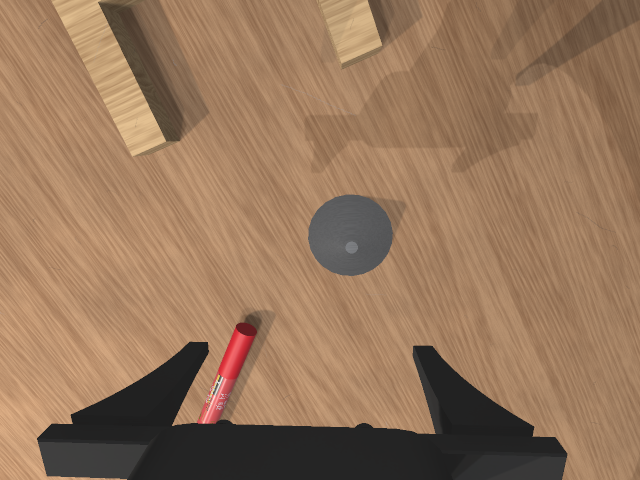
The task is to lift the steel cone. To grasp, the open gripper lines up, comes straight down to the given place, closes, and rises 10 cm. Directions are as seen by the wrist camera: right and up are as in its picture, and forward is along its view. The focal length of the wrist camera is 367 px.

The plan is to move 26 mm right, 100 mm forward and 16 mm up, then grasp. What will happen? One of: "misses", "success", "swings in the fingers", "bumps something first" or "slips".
misses
